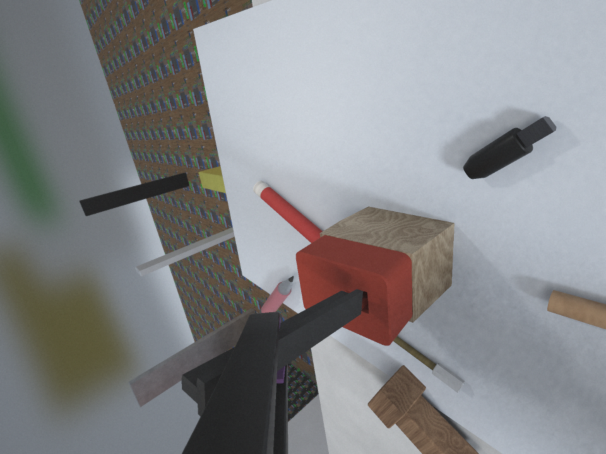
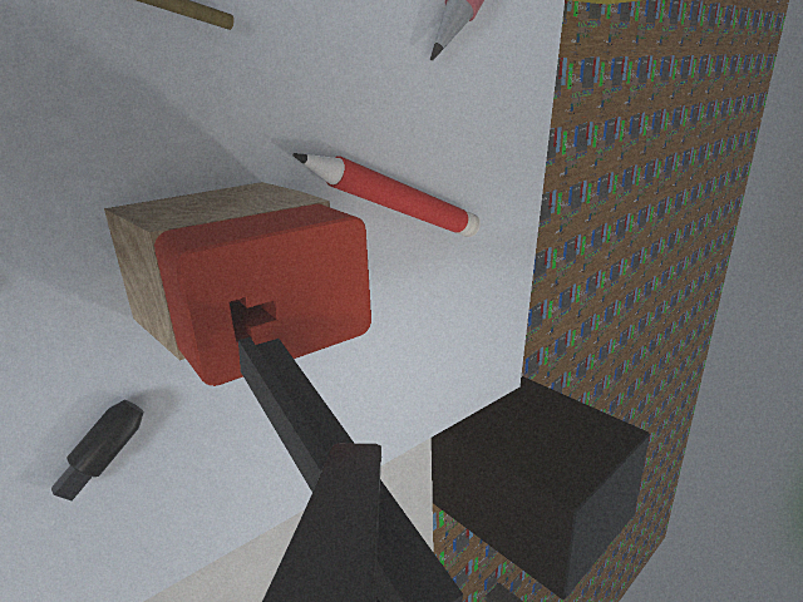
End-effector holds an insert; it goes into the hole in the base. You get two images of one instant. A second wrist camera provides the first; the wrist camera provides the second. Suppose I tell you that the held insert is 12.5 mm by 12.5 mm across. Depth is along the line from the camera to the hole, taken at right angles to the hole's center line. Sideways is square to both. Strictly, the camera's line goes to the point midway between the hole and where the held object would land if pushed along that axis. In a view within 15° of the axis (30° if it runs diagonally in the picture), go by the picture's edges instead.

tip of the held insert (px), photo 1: x=352, y=298
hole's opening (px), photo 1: x=356, y=299
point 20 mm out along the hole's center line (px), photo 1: x=334, y=320
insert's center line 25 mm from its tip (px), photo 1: x=322, y=315
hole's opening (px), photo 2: x=255, y=316
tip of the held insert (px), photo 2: x=258, y=348
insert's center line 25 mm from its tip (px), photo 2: x=293, y=401
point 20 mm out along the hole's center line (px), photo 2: x=281, y=339
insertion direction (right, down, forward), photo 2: [-0.60, -0.31, 0.74]
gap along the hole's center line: 8.1 mm
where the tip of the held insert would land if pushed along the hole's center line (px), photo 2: x=248, y=339
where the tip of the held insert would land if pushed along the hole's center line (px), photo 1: x=360, y=290

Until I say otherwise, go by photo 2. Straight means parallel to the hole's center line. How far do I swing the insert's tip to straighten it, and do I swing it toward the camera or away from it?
11°, away from the camera

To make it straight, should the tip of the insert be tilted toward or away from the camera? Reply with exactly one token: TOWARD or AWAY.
AWAY

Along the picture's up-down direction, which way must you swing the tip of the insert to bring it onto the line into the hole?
Downward
